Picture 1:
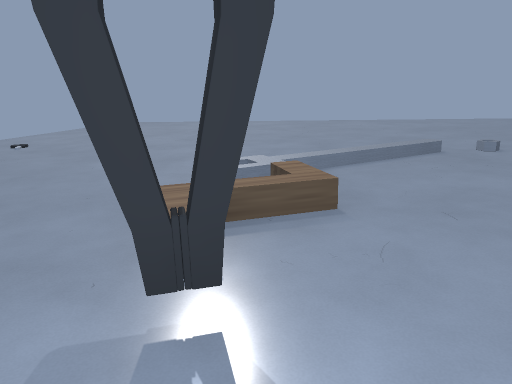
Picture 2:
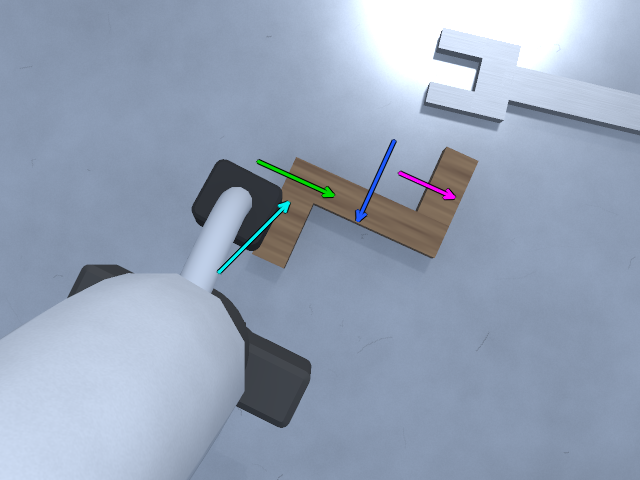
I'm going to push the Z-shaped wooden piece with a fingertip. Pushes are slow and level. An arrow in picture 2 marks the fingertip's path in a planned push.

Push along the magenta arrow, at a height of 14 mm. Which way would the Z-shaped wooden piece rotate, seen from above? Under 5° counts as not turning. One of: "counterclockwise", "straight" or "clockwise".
clockwise
